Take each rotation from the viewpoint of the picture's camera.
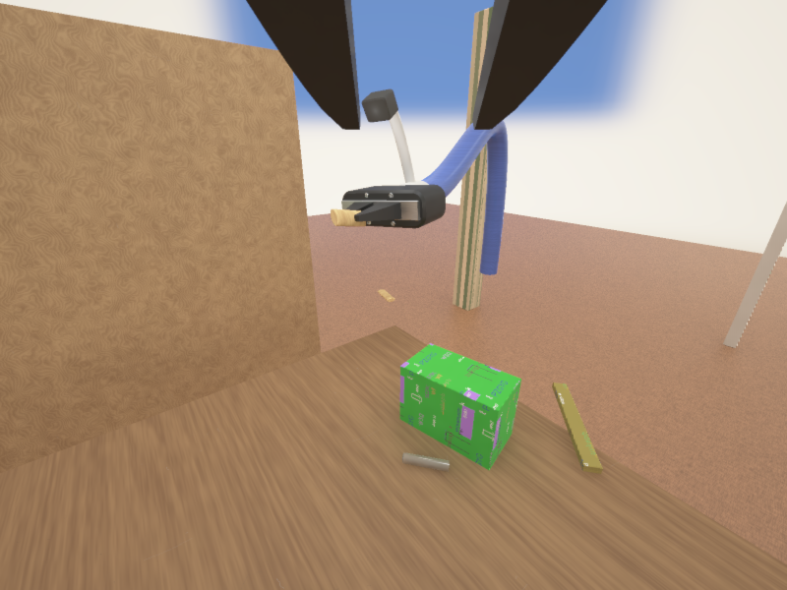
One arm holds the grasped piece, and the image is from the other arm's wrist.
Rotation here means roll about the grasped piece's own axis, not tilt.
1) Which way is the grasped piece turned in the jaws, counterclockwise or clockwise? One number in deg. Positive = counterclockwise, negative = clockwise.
21
